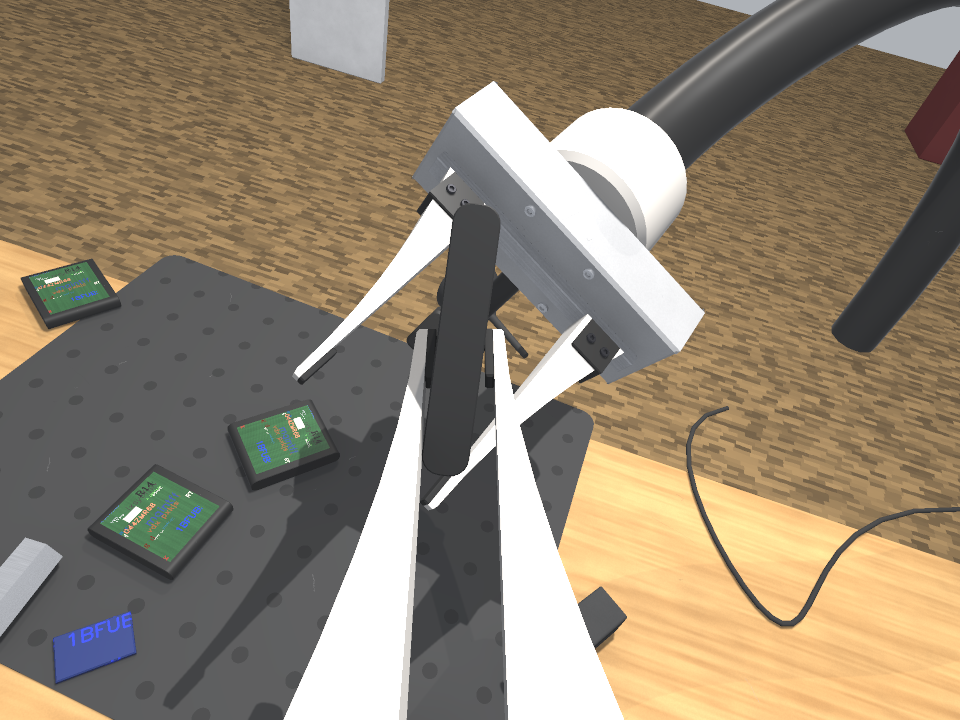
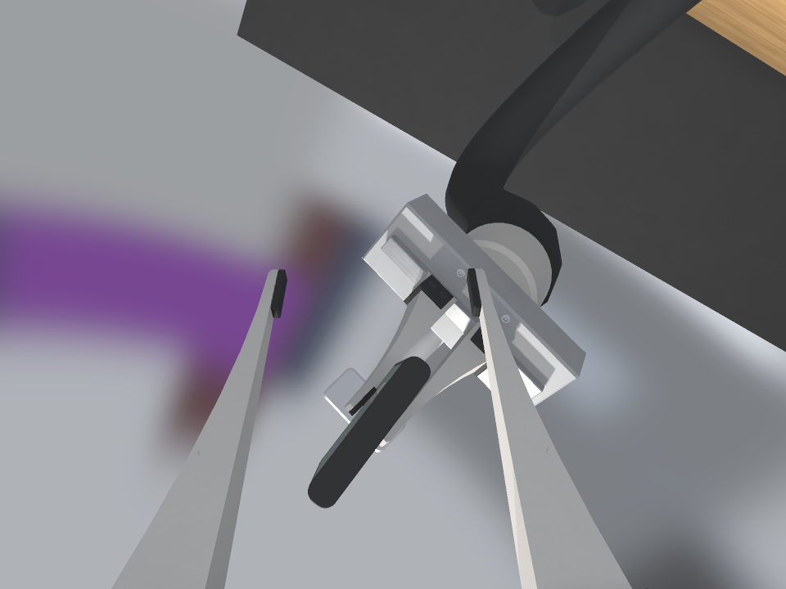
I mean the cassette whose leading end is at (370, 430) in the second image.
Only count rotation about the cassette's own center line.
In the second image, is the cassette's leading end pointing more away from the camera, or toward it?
Toward

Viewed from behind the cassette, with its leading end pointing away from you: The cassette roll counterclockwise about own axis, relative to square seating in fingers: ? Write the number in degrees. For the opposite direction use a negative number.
-8

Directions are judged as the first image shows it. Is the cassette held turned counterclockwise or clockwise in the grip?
Clockwise
